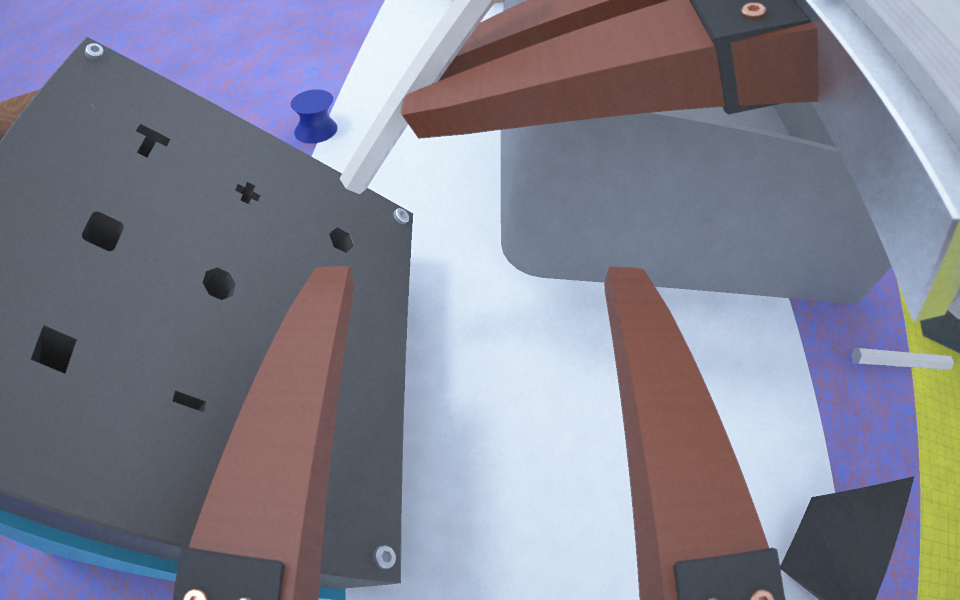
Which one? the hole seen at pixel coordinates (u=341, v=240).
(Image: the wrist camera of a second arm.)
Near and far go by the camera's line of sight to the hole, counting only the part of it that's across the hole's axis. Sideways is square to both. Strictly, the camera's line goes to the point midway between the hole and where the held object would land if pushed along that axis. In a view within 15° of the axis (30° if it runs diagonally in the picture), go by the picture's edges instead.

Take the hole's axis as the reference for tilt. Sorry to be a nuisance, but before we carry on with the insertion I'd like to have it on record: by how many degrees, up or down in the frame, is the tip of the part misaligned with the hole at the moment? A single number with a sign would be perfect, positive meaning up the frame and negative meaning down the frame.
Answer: -11°
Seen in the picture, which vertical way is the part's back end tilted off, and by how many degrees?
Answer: Up, 11°
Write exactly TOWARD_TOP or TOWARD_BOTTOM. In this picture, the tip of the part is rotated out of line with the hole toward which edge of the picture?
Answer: TOWARD_BOTTOM
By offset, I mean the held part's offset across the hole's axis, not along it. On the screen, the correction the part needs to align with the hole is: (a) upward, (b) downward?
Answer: (b) downward
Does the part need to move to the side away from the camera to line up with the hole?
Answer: Yes
